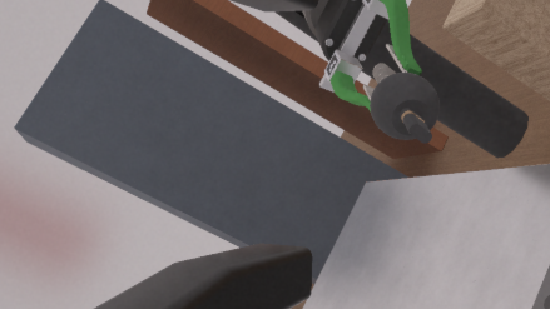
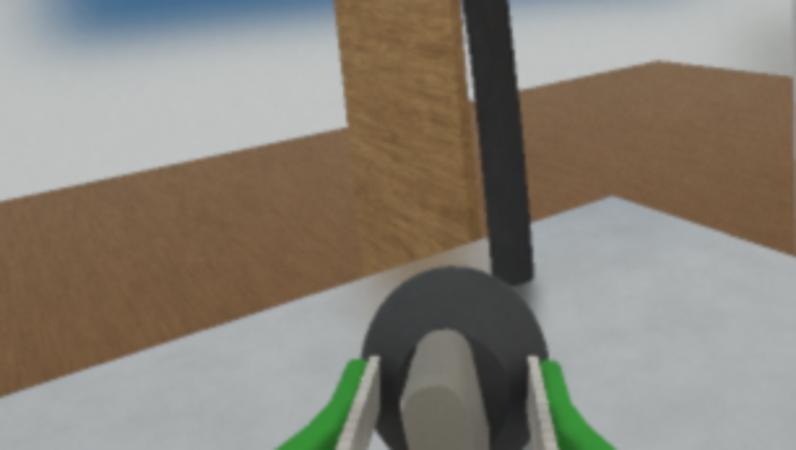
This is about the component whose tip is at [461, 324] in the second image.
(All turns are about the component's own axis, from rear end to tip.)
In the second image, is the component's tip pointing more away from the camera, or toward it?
away

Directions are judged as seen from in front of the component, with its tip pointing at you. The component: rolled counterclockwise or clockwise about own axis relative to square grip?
clockwise

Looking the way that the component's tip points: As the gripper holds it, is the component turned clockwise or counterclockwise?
counterclockwise

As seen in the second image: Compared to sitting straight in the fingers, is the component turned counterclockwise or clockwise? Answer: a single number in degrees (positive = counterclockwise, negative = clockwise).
14
